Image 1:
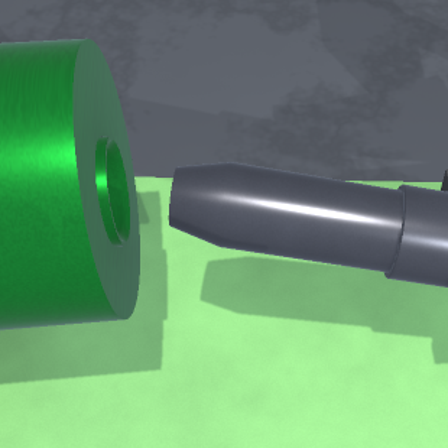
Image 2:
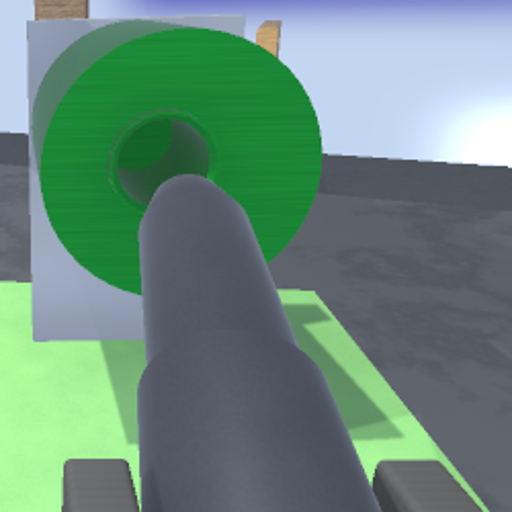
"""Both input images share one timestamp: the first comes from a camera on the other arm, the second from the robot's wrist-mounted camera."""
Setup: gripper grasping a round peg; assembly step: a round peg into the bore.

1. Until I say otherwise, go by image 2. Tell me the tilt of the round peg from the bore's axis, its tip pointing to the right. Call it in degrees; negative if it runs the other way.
9

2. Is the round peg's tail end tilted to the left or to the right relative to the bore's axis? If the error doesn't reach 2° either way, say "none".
left

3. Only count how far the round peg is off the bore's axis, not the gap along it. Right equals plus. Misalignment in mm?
3.2 mm

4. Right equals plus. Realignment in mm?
-3.2 mm

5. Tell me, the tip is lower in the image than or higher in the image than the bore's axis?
lower

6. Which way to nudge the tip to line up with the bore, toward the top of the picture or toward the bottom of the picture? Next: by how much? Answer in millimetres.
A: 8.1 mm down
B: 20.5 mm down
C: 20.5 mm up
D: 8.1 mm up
D

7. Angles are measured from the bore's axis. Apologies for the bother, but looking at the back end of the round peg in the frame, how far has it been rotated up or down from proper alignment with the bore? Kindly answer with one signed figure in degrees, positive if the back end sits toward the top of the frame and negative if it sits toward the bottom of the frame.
-9°

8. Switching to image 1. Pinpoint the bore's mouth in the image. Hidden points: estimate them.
(118, 191)

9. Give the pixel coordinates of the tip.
(173, 196)

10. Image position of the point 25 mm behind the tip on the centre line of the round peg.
(242, 207)

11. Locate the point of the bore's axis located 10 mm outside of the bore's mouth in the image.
(147, 189)

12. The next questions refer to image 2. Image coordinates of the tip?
(187, 205)

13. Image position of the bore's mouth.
(165, 165)

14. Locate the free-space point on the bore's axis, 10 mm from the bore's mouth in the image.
(172, 173)

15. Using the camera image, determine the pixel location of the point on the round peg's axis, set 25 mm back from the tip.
(196, 246)

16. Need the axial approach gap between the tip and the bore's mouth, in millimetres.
17.7 mm

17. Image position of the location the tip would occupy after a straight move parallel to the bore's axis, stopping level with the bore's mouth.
(172, 188)

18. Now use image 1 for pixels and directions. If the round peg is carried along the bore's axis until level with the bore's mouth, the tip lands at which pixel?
(124, 200)
